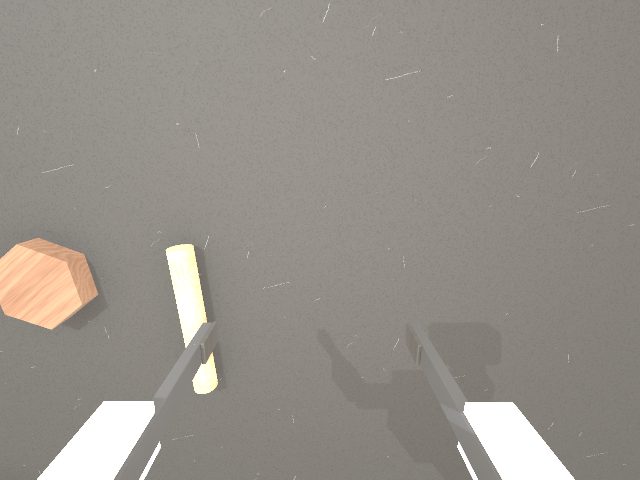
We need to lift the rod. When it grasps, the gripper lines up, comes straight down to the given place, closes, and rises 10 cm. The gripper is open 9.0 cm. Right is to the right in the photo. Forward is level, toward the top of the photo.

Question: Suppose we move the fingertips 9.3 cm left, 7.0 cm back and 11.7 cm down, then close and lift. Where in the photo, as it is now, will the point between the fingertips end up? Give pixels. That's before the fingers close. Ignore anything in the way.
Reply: (211, 329)

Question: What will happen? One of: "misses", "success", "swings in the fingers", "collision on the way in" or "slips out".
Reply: success

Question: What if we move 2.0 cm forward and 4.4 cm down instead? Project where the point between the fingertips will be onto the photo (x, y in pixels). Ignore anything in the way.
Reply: (312, 261)

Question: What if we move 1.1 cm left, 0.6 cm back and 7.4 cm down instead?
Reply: (297, 281)

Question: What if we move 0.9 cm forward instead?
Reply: (312, 315)

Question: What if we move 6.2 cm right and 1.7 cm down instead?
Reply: (427, 313)

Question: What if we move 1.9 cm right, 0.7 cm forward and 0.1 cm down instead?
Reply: (352, 316)

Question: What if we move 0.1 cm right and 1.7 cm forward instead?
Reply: (314, 300)

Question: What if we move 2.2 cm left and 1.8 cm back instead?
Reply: (268, 363)
